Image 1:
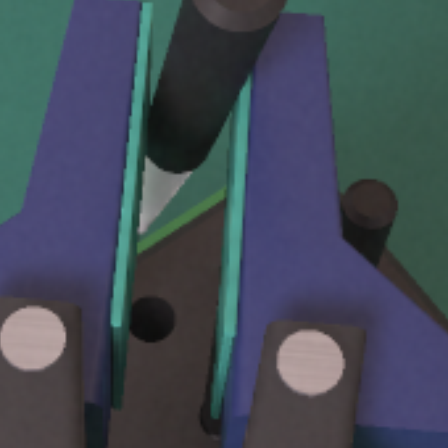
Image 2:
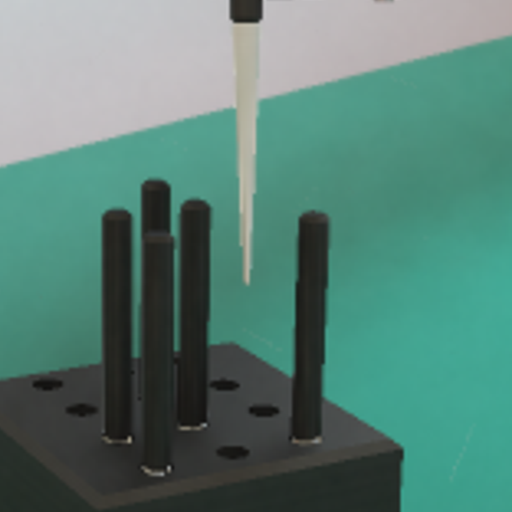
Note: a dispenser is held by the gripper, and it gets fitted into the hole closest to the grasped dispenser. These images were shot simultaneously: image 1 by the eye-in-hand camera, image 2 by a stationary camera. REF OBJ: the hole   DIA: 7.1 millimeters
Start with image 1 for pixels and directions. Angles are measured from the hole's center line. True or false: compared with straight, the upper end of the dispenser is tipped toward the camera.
True
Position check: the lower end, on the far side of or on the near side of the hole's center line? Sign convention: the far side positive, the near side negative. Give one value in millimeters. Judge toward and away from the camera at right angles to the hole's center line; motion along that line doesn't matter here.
-2
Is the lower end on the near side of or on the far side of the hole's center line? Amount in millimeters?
2 mm to the near side
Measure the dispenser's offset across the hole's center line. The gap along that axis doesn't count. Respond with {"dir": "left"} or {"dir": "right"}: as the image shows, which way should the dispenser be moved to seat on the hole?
{"dir": "right"}
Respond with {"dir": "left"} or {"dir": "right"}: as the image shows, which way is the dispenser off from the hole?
{"dir": "left"}
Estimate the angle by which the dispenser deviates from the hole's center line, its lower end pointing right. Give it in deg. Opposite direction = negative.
-4
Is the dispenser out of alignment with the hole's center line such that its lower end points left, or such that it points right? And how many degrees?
4° left
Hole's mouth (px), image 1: [151, 319]
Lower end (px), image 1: [141, 229]
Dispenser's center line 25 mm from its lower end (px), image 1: [156, 192]
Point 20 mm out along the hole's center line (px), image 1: [153, 263]
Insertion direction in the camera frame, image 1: [-0.01, 0.48, 0.88]
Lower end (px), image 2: [246, 284]
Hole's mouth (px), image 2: [232, 452]
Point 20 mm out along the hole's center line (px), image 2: [234, 361]
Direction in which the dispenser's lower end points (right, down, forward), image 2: [0.00, 0.99, 0.13]
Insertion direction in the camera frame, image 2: [-0.03, 0.92, 0.39]
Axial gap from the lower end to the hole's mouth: 36 mm
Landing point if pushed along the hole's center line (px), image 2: [242, 448]
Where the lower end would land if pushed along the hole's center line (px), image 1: [138, 333]
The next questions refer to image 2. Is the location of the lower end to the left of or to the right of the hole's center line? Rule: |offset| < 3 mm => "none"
none
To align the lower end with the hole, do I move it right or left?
Left
